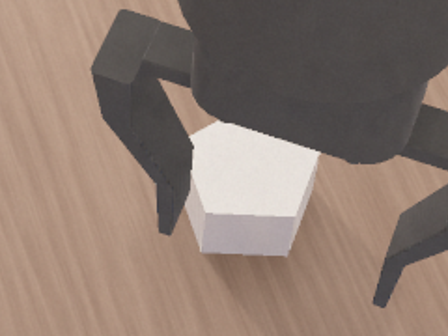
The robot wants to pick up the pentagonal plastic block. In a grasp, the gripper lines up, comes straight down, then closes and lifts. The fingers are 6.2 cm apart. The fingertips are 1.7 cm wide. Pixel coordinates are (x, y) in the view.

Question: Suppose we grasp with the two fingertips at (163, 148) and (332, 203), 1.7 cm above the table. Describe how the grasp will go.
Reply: It's held firmly, and lifts cleanly.
